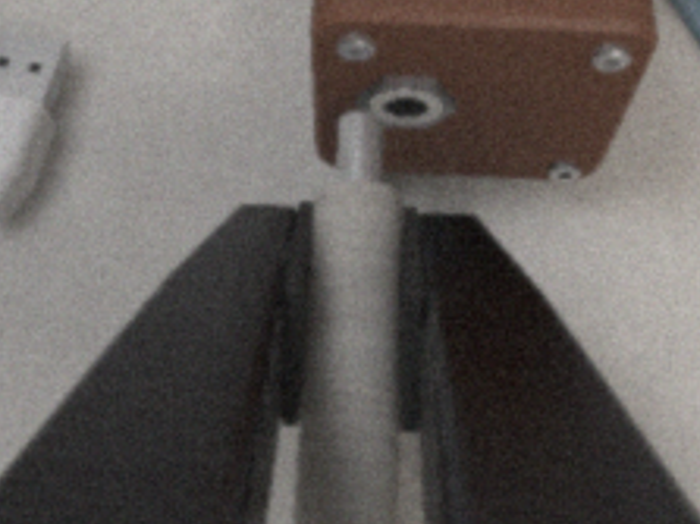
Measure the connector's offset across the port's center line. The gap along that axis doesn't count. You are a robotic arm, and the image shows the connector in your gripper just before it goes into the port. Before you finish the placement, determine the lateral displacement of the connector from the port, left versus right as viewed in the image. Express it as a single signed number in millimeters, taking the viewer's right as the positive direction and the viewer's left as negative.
-5.6 mm
